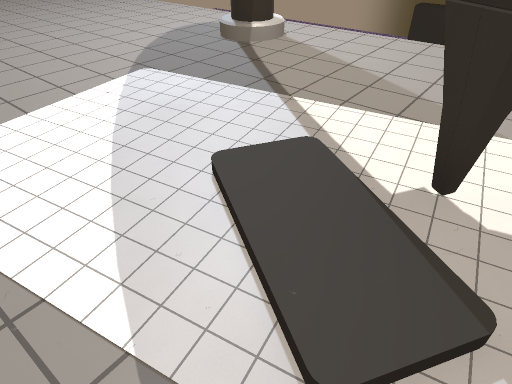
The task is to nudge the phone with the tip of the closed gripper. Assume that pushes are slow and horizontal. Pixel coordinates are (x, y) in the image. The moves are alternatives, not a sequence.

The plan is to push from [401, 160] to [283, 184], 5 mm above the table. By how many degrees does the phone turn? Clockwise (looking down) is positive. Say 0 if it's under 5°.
-24

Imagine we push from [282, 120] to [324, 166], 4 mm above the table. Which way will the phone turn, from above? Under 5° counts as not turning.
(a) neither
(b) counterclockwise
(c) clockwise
c

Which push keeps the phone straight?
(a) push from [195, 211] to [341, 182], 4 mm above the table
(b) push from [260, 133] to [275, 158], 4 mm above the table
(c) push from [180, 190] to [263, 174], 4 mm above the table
(b)

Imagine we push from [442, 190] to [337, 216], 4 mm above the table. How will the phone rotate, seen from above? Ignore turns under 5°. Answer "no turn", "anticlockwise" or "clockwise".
no turn

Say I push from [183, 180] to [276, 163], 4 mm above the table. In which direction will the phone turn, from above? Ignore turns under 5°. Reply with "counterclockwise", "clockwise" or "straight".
clockwise

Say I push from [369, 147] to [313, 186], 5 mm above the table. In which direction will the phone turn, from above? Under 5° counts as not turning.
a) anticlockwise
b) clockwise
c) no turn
a

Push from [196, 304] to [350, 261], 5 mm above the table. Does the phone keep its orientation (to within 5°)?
No

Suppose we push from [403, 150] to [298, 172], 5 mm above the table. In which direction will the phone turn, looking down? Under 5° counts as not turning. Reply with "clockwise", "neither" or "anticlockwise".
anticlockwise
